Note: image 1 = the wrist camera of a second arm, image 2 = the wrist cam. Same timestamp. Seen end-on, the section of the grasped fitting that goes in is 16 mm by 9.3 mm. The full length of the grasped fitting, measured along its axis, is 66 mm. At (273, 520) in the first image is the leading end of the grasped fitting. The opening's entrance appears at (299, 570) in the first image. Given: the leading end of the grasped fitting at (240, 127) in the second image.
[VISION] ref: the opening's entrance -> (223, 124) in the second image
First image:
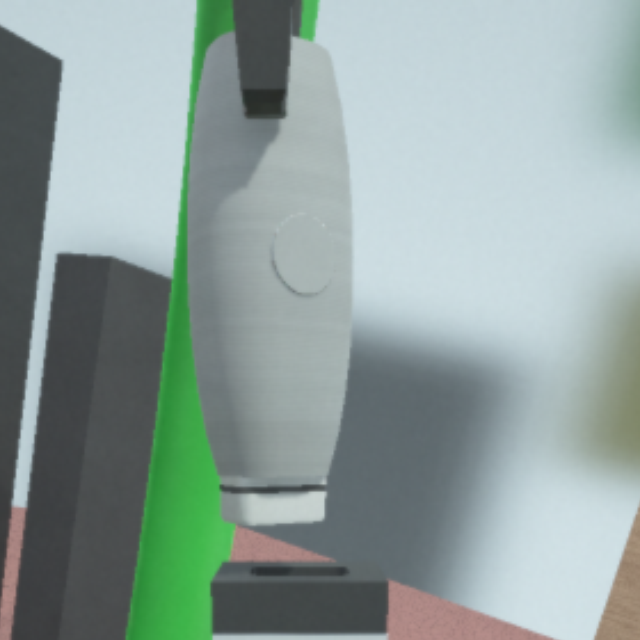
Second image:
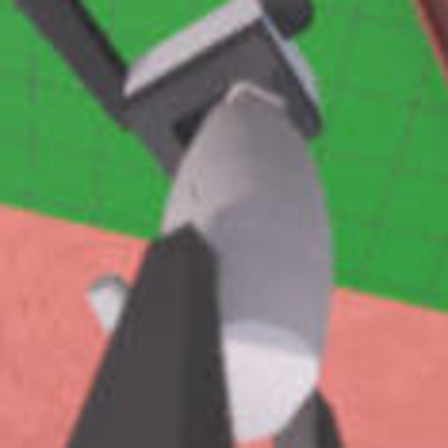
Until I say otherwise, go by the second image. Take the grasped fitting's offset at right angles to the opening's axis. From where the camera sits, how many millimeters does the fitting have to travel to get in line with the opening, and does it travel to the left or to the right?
3.0 mm, to the left
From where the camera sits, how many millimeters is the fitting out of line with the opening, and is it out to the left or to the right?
3.0 mm, to the right
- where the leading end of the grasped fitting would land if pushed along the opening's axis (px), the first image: (273, 572)
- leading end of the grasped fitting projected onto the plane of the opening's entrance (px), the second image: (240, 105)
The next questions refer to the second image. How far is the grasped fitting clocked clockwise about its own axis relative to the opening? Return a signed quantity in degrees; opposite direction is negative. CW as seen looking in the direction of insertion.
-30
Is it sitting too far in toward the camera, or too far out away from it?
Too far in toward the camera
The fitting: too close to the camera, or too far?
Too close
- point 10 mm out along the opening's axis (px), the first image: (299, 511)
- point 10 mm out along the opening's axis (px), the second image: (222, 150)
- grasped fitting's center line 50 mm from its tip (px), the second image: (243, 304)
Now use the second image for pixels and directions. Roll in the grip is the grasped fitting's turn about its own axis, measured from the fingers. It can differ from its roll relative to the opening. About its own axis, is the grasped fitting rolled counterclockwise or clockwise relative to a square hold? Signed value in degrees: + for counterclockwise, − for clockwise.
30
